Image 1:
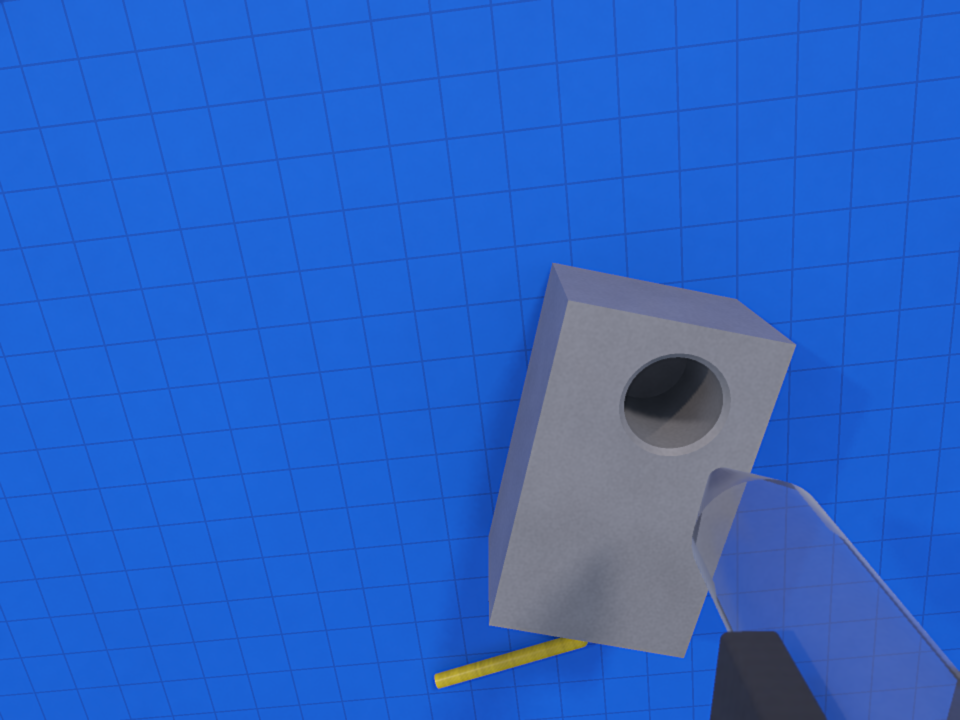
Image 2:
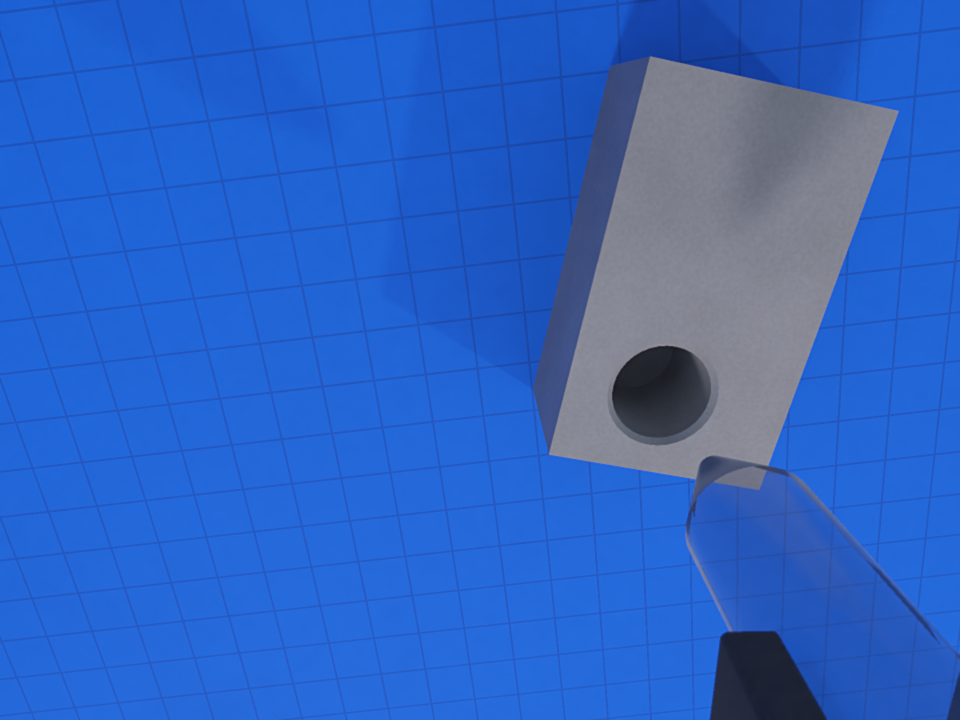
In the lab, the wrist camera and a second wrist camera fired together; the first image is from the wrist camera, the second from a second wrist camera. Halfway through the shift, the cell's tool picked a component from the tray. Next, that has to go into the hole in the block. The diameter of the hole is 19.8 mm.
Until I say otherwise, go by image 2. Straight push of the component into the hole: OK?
Yes. It's lined up and straight, so slide it straight in.

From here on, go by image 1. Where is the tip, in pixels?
(721, 480)

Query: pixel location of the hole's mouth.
(674, 406)

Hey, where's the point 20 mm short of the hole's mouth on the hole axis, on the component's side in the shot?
(703, 450)

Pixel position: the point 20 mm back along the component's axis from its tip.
(767, 553)

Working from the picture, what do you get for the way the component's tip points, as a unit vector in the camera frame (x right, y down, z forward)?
[0.01, -0.33, 0.94]

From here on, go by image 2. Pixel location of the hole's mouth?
(663, 394)

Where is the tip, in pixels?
(712, 468)

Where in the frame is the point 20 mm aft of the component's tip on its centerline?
(761, 540)

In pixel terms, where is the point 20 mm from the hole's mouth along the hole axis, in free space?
(693, 439)

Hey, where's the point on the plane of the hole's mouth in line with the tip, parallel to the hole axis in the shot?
(662, 394)

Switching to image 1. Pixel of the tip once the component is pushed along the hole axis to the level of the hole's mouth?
(675, 406)
